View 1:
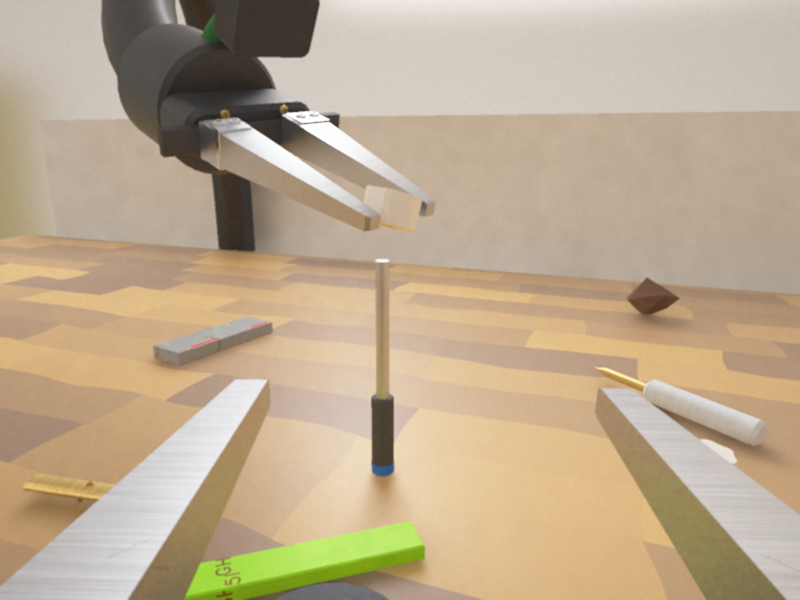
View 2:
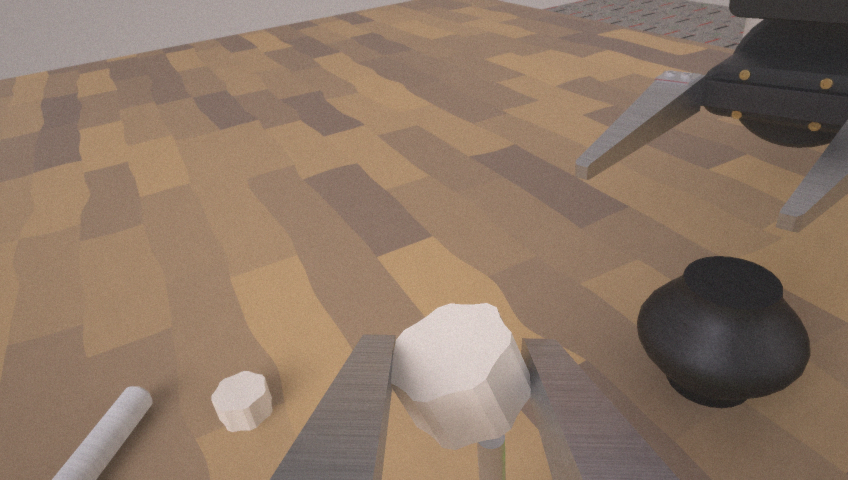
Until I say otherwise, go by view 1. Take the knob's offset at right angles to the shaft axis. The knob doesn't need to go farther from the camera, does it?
No, it doesn't.

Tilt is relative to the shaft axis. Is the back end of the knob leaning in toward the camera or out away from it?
away

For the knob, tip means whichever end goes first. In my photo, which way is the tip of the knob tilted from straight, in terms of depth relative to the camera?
Toward the camera

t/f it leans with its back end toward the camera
false

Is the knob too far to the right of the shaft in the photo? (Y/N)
Y

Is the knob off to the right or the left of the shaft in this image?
The right

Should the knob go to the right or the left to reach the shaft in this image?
The left

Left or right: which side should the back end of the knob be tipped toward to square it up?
Left
